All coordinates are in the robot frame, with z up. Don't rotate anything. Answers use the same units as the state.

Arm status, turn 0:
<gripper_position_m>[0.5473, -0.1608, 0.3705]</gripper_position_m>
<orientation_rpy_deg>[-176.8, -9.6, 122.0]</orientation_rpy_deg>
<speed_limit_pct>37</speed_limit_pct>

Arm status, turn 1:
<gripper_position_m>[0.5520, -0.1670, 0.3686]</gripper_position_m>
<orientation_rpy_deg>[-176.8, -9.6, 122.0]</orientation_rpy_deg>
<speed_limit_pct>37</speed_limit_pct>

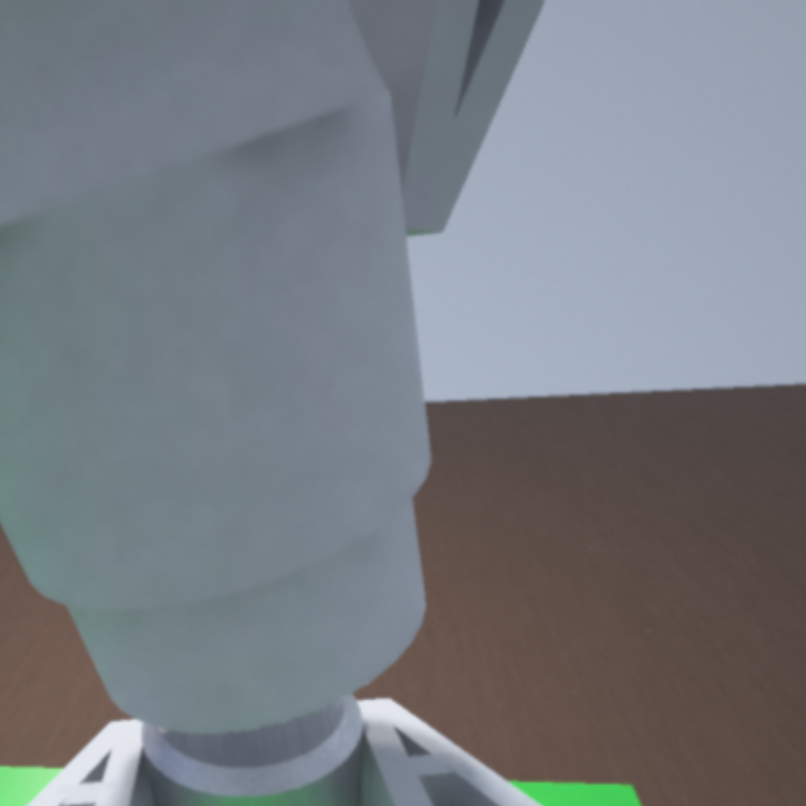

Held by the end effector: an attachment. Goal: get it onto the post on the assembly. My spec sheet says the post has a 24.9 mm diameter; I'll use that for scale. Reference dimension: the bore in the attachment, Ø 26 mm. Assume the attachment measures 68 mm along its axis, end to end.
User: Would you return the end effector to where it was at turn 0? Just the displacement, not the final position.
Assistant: [-0.0047, 0.0062, 0.0019]
